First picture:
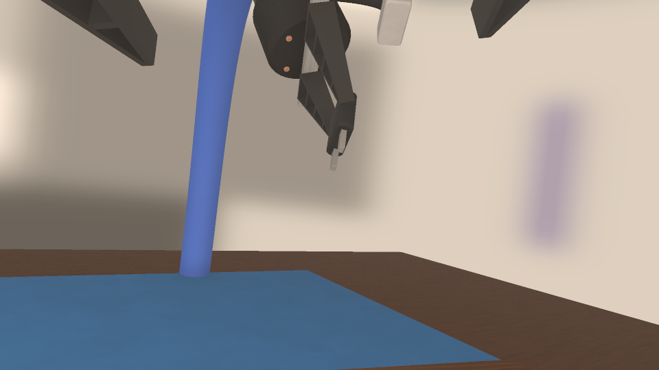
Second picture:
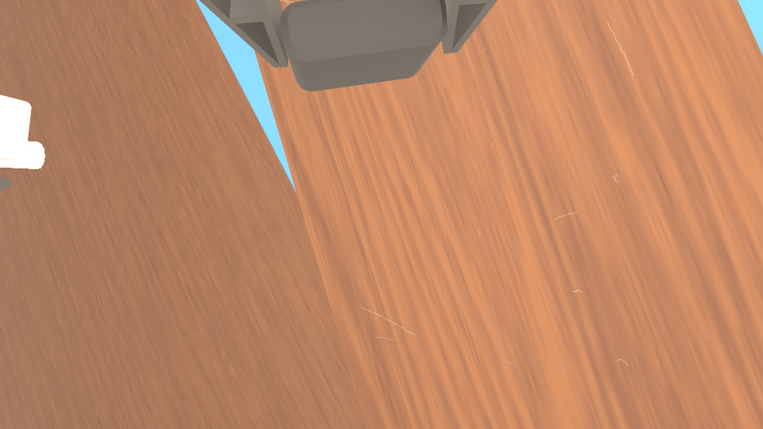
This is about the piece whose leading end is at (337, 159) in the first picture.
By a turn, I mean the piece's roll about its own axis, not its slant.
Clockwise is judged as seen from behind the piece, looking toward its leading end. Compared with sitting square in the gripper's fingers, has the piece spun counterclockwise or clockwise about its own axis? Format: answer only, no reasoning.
Counterclockwise

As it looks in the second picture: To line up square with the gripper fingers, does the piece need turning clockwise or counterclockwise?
Clockwise
